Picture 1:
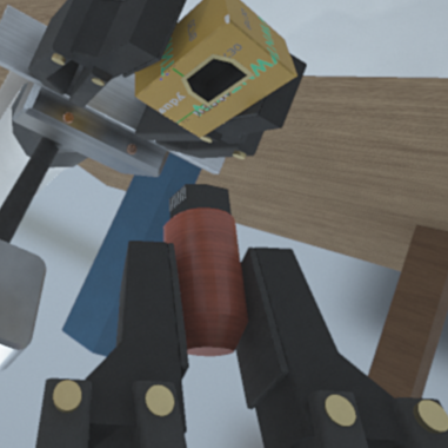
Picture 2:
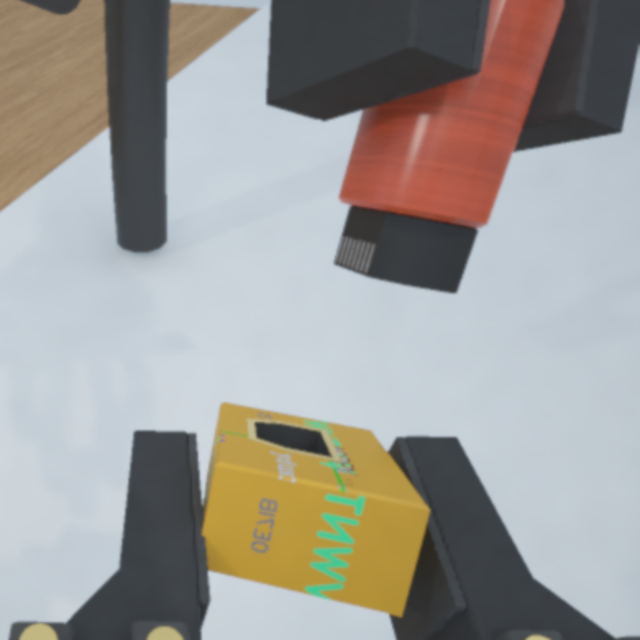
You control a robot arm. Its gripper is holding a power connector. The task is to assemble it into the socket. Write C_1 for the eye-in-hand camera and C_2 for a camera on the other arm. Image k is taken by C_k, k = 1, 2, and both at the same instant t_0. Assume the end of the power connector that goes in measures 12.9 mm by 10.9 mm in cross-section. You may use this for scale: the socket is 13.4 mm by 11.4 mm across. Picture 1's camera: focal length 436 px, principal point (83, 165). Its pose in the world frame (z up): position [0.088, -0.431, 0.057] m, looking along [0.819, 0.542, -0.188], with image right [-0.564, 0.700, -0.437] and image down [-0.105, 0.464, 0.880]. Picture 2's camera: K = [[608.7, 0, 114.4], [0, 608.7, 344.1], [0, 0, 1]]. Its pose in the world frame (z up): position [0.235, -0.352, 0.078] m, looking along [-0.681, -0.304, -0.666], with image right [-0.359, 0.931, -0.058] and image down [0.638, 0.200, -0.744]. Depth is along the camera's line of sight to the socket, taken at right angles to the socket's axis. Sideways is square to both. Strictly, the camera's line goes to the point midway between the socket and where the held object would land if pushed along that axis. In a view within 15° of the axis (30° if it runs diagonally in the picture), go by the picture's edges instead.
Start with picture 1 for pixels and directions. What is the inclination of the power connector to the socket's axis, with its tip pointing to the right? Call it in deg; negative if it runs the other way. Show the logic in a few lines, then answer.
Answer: Tip at (195, 195)
30 mm back along its center line: (205, 313)
If it were straight, that would be at (208, 309)
The difference has a component of 4.3 px to the left
At about 4.64 px/mm, that's 4.3 / 4.64 = 0.9 mm
Its rear end leans asin(0.9 / 30) = 2° that way, so its tip points to the right
So: 2

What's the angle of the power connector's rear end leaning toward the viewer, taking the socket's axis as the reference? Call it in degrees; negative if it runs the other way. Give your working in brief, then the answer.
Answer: If it were straight, the power connector would be seen about 57° from end-on
It's seen about 62° from end-on
Its rear end leans 62 - 57 = 5° away from the viewer, so its tip points toward the viewer
So: -5

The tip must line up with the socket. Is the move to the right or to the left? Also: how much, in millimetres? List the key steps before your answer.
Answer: Tip at (195, 195), socket at (213, 79)
Gap along the axis ≈ 27.9 mm
Pushed straight in, it lands at (187, 116)
Its miss has a component of 31.2 px to the left
Scale that way ≈ 3.65 px/mm
Offset = 31.2 / 3.65 = 8.5 mm
So: 8.5 mm right

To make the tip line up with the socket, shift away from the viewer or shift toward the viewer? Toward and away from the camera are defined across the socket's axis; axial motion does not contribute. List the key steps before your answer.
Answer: Picture 1: tip at (195, 195), socket at (213, 79)
Picture 2: tip at (387, 277), socket at (290, 436)
Let g be the gap along the axis, d the offset away from picture 1's camera, and s the offset to the right in picture 1
s ≈ -8.6 mm
In picture 1 it looks 28.2 mm out along the axis: 0.68 g + 0.73 d + 0.04 s = 28.2
In picture 2 it looks 22.9 mm out along the axis: 0.96 g - 0.13 d + 0.25 s = 22.9
Solving: g = 27.9 mm, d = 13.1 mm
So: toward

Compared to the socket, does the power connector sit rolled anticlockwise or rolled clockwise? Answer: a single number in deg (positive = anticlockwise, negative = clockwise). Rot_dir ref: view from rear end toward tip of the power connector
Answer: 19

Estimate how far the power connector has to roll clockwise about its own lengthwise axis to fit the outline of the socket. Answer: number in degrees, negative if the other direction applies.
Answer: 19

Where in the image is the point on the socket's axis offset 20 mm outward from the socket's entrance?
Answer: (223, 135)

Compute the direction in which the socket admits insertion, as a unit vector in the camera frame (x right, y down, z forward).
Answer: [0.06, -0.80, 0.60]

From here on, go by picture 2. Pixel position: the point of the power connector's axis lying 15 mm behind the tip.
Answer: (424, 158)

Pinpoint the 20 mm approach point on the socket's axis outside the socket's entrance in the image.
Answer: (315, 316)

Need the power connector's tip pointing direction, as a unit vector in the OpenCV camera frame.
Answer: [-0.18, 0.94, 0.27]

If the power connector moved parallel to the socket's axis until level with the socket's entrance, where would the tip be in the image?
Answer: (340, 477)

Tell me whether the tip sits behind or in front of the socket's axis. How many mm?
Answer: 13.3 mm in front

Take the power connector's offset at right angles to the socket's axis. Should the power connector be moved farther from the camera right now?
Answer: Yes
